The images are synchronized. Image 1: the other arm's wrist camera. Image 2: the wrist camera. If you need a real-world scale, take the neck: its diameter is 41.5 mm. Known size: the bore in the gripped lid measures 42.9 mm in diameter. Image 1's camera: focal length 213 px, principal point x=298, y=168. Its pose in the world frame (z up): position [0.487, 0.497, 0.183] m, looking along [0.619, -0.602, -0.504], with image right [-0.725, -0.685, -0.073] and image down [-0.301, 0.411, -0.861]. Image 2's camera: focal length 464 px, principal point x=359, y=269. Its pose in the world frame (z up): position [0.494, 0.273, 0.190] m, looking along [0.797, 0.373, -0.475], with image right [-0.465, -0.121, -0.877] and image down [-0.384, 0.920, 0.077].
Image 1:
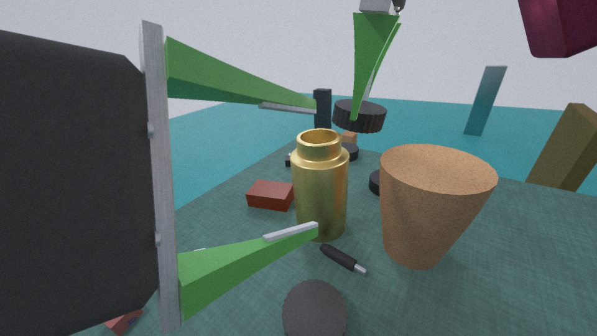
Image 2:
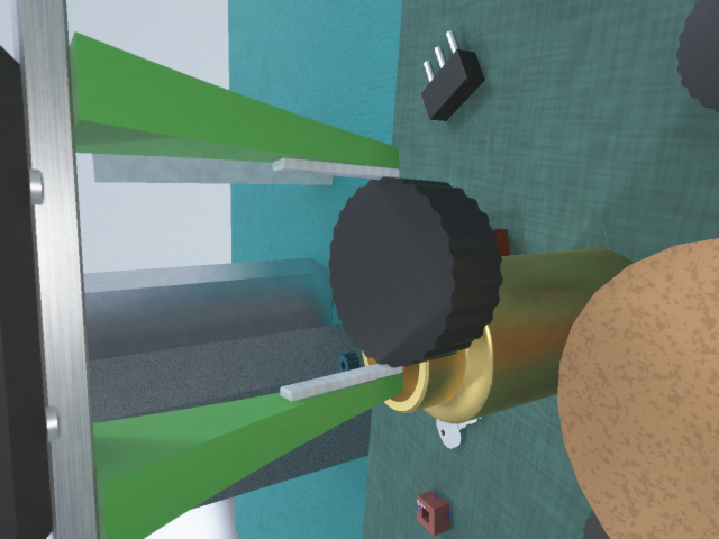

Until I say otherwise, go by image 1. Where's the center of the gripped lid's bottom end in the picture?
x=356, y=123
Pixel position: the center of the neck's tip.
x=318, y=136
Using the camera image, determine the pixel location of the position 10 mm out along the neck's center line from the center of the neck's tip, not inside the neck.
x=318, y=125
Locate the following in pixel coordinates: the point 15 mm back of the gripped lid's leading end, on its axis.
x=360, y=108
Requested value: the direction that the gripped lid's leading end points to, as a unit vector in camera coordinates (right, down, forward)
[-0.08, 0.84, 0.54]
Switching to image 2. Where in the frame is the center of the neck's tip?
x=389, y=350
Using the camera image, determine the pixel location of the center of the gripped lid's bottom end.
x=428, y=269
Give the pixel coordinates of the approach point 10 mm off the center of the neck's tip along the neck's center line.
x=363, y=355
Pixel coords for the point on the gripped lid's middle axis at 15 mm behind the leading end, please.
x=387, y=272
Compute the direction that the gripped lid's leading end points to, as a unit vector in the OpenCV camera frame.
[0.79, -0.06, 0.61]
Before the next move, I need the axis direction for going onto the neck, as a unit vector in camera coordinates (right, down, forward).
[0.88, -0.08, 0.47]
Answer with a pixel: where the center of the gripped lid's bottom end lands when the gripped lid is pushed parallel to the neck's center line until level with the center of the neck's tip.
x=440, y=268
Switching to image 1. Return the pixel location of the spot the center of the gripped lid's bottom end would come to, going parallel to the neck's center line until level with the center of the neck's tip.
x=356, y=127
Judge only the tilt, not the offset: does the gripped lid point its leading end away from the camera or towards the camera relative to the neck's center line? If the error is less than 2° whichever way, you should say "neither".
neither
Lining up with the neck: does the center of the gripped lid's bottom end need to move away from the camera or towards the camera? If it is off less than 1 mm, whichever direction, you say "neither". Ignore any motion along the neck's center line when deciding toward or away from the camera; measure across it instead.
towards
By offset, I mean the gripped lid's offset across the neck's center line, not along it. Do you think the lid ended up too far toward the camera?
No
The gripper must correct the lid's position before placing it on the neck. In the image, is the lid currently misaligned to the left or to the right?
To the right
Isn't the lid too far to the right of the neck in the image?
Yes
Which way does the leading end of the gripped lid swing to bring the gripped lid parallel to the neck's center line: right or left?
right
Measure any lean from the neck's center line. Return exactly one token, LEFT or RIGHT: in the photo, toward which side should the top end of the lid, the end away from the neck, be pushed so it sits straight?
LEFT
